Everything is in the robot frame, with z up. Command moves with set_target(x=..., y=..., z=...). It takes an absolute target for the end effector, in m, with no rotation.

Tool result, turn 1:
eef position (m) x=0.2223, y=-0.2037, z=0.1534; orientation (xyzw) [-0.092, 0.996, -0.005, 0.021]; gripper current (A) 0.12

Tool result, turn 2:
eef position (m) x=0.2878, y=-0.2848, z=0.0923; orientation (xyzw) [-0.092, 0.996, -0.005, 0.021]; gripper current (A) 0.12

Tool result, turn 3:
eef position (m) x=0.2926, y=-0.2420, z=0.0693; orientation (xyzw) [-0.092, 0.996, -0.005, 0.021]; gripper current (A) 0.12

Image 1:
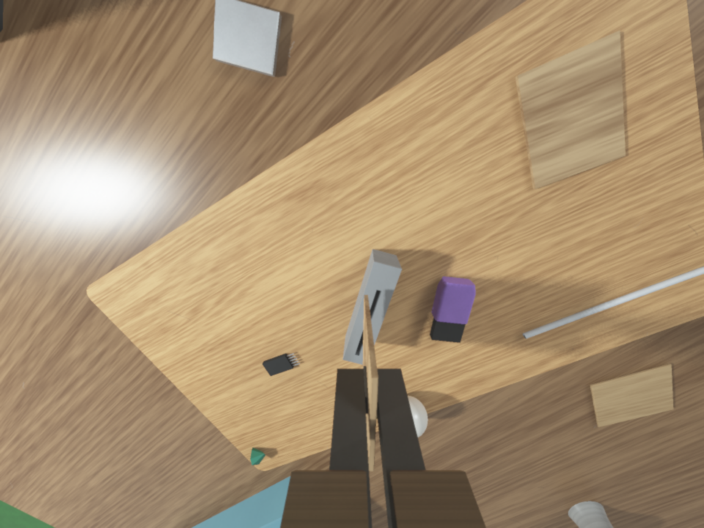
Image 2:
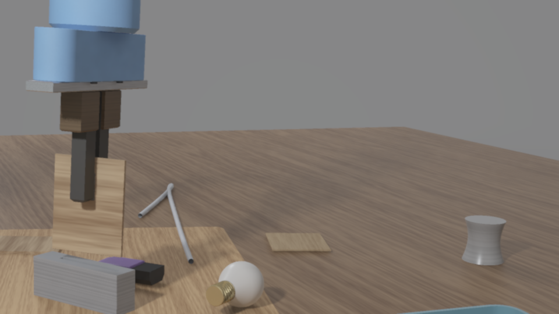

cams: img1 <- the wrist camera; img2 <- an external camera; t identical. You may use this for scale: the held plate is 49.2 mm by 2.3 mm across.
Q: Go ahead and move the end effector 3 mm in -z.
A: set_target(x=0.2926, y=-0.2420, z=0.0663)
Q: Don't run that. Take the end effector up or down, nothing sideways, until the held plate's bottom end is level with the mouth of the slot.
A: set_target(x=0.2926, y=-0.2420, z=0.0613)
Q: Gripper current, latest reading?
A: 0.12 A
